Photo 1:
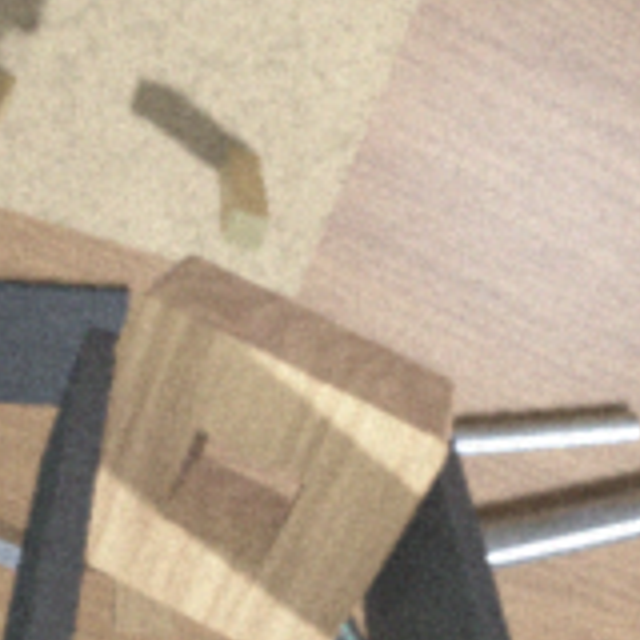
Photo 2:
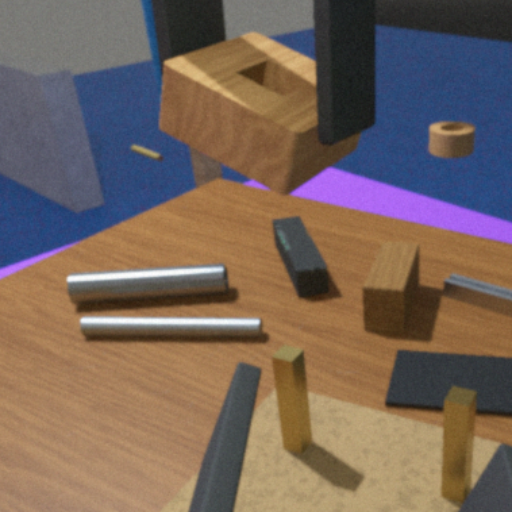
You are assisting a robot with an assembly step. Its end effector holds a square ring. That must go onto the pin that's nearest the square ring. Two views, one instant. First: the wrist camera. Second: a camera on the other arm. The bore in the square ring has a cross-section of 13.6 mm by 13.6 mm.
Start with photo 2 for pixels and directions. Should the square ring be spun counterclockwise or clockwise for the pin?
Counterclockwise
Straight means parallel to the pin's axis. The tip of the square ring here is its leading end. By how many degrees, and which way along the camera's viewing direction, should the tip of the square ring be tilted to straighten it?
12° toward the camera
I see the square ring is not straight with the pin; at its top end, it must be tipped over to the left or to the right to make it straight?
It must be tipped to the left.
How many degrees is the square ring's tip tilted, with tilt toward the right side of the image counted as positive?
-15°
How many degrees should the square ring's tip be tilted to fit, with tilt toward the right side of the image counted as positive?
15°
